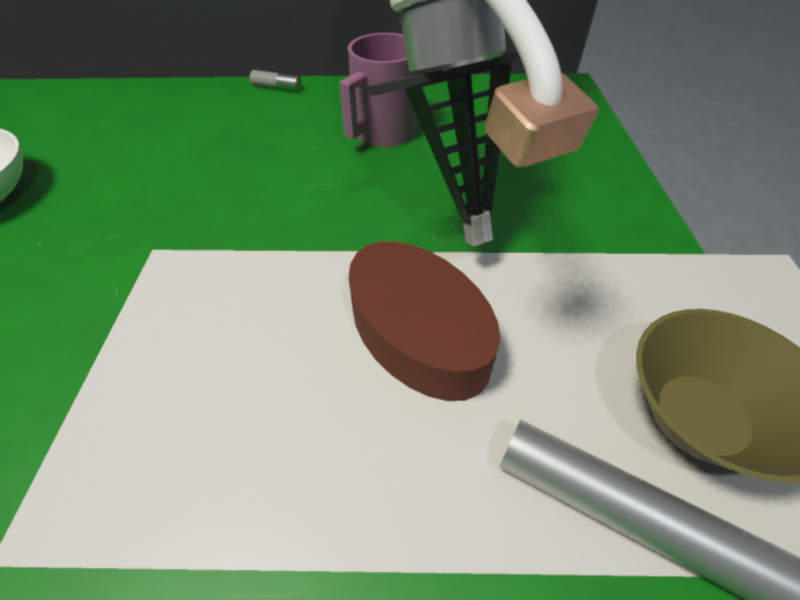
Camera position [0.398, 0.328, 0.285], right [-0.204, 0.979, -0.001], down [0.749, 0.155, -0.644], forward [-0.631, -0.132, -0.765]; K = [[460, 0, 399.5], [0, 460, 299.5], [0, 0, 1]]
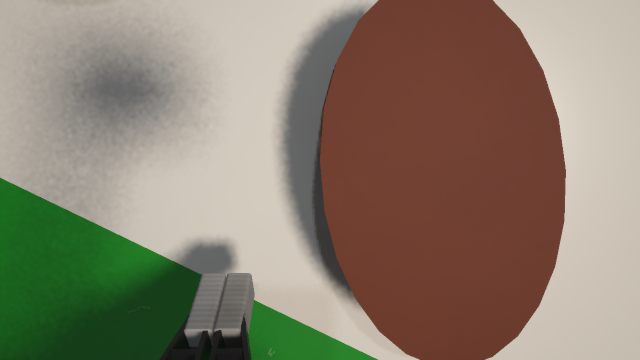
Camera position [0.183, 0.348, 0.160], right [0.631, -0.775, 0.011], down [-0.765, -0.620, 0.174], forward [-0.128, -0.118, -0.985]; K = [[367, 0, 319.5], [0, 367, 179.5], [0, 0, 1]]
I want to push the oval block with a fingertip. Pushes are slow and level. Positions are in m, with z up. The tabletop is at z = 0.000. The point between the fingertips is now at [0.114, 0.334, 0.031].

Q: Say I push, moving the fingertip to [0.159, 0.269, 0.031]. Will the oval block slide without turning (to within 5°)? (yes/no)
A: no

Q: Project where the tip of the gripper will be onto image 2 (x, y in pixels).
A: [437, 299]

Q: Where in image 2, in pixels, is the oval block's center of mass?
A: [427, 180]

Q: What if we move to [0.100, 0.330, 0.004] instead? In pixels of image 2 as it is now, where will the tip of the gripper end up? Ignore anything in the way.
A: [232, 286]

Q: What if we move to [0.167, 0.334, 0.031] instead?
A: [318, 176]
